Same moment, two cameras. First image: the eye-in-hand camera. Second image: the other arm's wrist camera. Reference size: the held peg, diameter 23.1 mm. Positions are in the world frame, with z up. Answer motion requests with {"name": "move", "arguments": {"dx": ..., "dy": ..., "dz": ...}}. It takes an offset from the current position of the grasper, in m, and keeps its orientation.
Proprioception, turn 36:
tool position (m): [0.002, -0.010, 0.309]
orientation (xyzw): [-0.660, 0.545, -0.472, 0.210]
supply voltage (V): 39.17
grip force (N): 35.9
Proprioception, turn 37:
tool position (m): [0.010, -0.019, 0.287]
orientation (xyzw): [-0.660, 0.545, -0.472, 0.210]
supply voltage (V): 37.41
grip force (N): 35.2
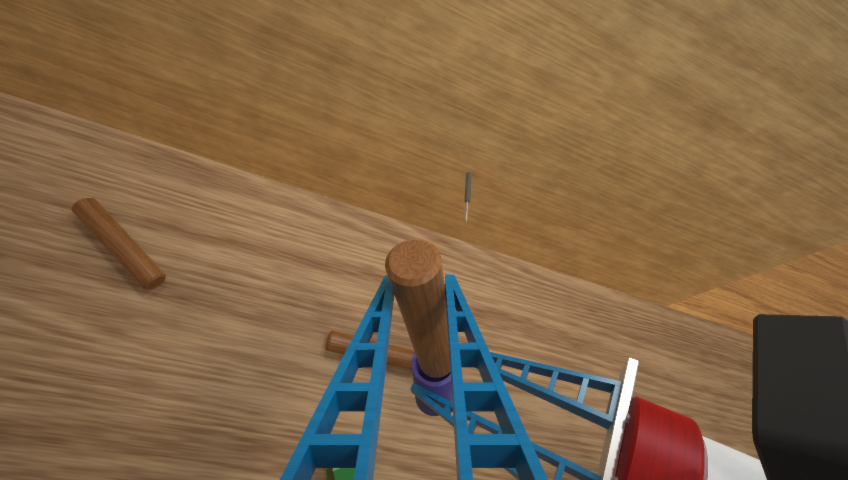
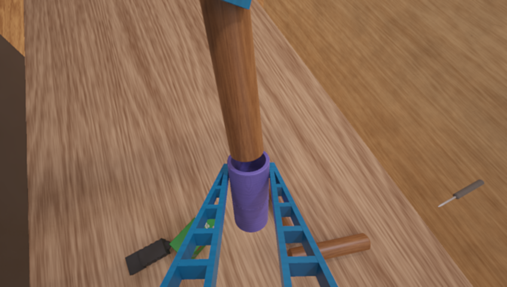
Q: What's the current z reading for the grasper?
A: 0.287 m
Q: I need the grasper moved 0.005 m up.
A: {"name": "move", "arguments": {"dx": 0.000, "dy": 0.000, "dz": 0.005}}
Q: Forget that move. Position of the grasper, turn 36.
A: [0.002, -0.010, 0.309]
